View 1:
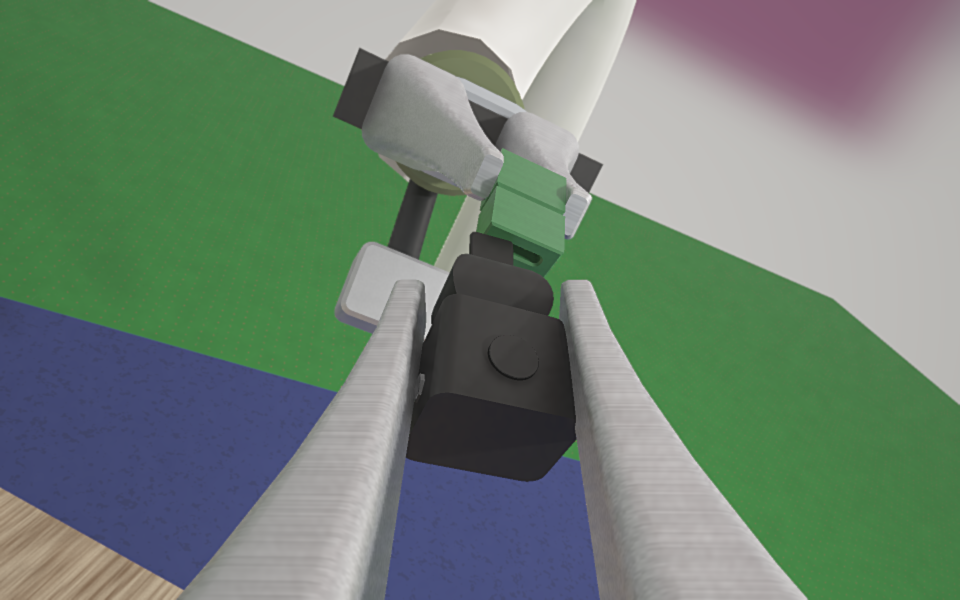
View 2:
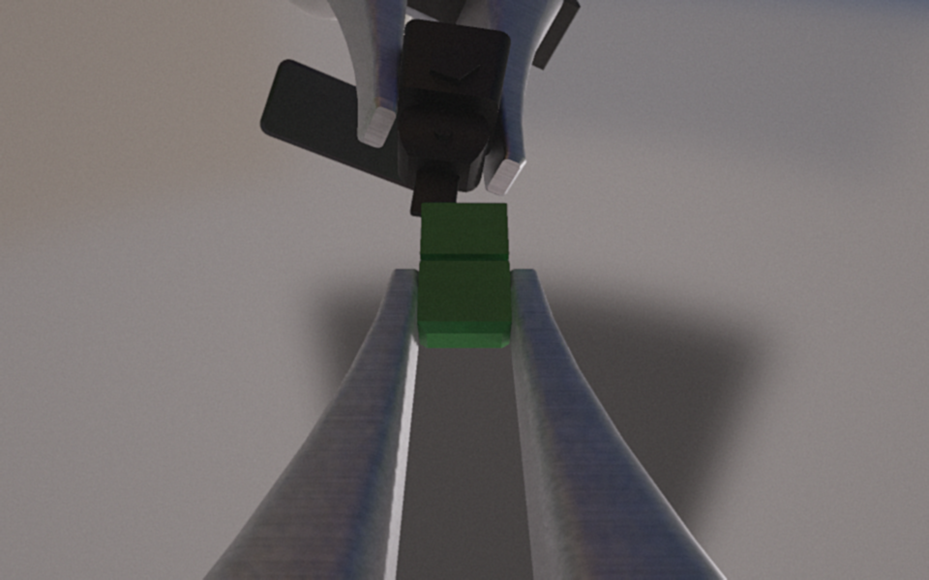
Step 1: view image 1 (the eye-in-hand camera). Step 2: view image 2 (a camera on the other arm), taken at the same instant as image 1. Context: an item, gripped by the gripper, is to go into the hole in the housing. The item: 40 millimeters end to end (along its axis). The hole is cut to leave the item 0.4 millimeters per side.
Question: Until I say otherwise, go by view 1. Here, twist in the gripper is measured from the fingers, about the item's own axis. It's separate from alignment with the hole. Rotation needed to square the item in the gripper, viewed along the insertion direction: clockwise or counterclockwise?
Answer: Counterclockwise

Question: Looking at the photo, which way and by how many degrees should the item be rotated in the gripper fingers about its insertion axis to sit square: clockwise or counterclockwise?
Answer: counterclockwise, 20°

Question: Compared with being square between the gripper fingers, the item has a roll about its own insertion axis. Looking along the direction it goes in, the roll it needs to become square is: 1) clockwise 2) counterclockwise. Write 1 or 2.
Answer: 2

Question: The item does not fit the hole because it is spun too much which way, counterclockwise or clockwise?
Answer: counterclockwise

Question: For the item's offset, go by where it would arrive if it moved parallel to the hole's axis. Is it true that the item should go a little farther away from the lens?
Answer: Yes

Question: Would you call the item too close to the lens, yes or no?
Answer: Yes

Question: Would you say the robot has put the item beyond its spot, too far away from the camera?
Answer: No

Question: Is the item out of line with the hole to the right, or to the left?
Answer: left

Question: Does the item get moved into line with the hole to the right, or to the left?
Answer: right

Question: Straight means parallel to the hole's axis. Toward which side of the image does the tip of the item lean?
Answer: Left

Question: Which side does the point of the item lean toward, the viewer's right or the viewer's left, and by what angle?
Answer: The viewer's left, 5°

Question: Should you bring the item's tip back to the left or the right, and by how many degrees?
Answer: The right, 5°
